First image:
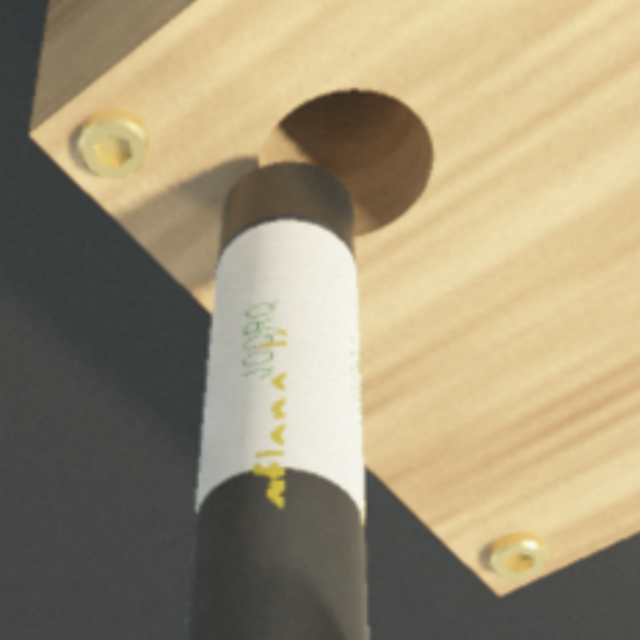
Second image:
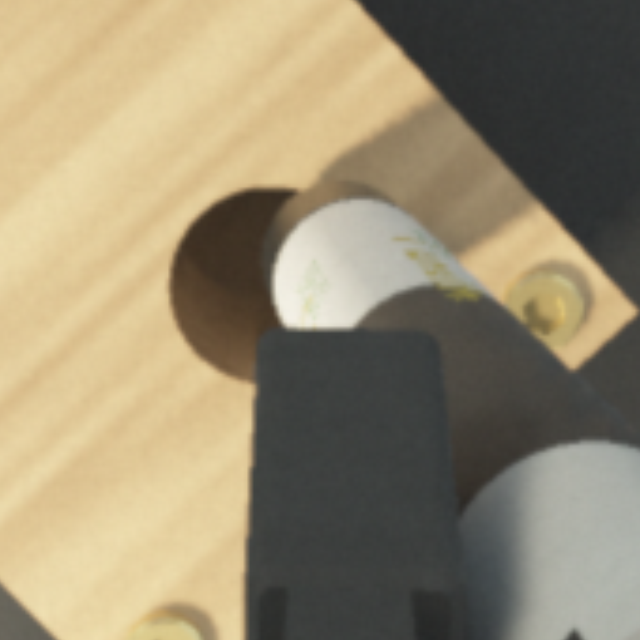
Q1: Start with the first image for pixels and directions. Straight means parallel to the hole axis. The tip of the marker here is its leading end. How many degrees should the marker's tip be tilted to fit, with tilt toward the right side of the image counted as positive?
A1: -4°
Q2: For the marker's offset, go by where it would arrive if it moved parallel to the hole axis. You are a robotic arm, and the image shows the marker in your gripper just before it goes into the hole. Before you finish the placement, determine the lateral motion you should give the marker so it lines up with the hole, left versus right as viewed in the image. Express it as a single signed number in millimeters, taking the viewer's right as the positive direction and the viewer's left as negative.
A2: +5.6 mm
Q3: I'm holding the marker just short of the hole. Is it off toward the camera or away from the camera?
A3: It's off away from the camera.
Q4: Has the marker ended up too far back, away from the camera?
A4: Yes
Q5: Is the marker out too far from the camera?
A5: Yes
